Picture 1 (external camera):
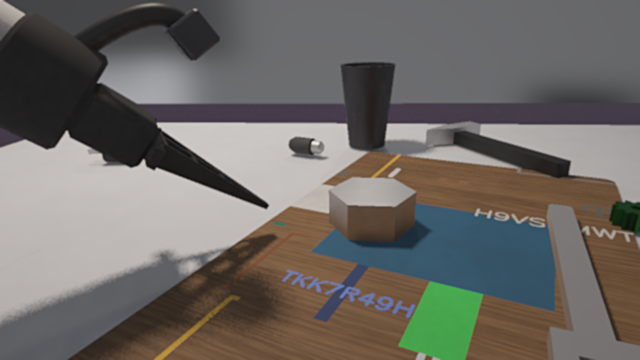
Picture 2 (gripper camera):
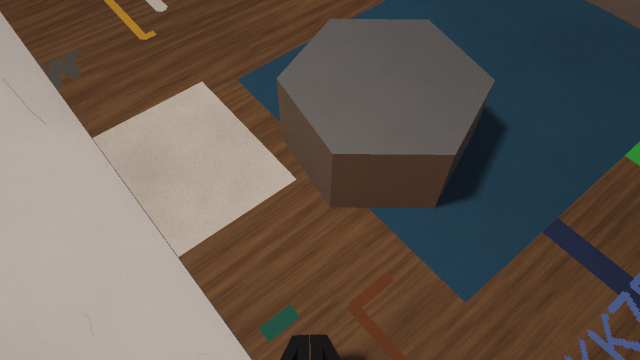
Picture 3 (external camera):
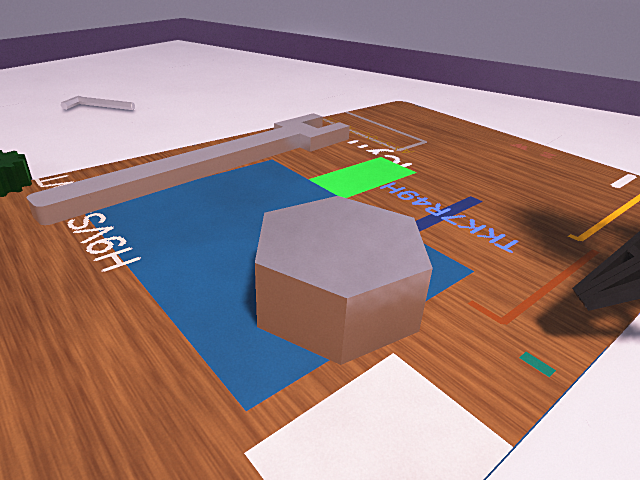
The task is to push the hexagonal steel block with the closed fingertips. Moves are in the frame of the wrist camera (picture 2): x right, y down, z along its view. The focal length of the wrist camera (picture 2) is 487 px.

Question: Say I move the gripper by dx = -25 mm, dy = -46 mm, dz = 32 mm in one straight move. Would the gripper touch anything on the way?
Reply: No

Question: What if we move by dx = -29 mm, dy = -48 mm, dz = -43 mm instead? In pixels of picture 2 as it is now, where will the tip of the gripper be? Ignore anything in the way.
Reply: [110, 116]
